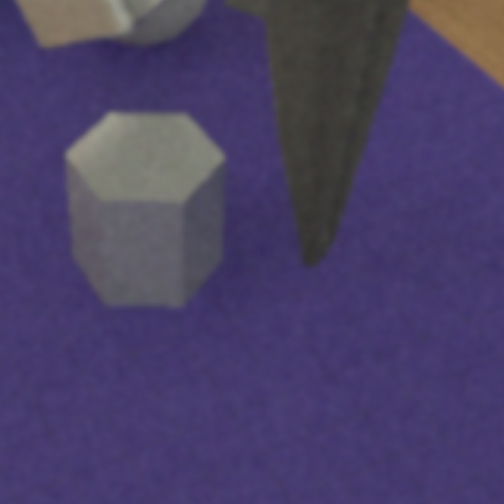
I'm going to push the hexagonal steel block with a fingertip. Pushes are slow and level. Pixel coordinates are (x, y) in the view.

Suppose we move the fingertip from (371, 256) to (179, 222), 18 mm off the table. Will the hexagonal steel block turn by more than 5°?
No
